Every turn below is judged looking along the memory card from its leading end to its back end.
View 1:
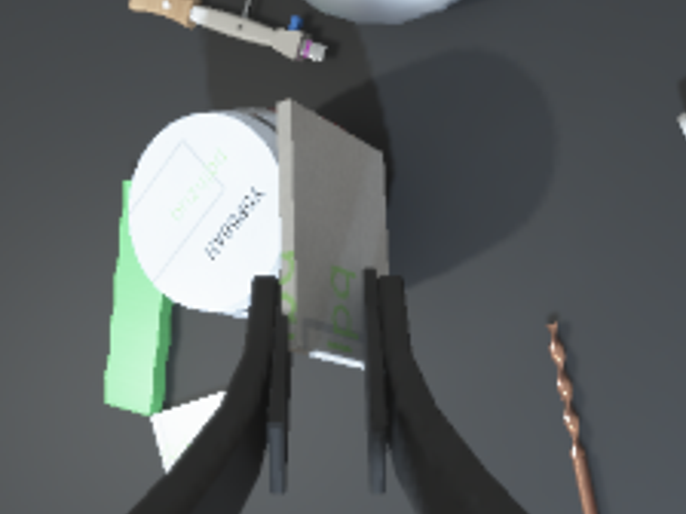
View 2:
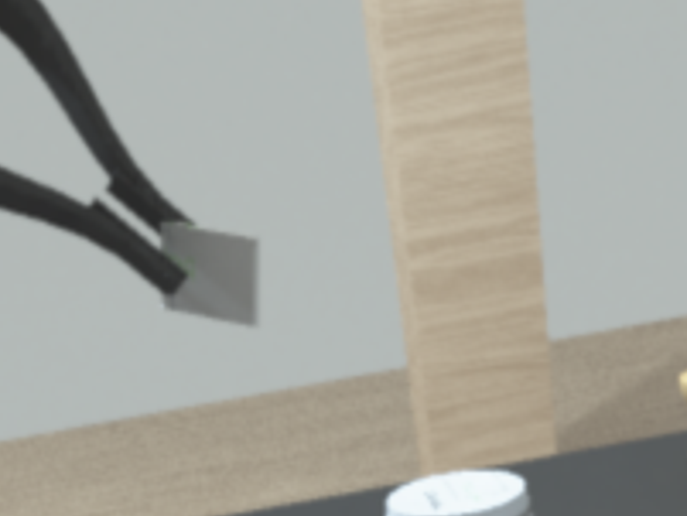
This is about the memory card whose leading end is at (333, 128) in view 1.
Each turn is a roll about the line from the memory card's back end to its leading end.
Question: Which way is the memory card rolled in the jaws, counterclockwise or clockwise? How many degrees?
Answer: 31.9 degrees clockwise
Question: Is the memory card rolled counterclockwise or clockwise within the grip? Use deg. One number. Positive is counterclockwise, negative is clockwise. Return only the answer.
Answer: -31.9
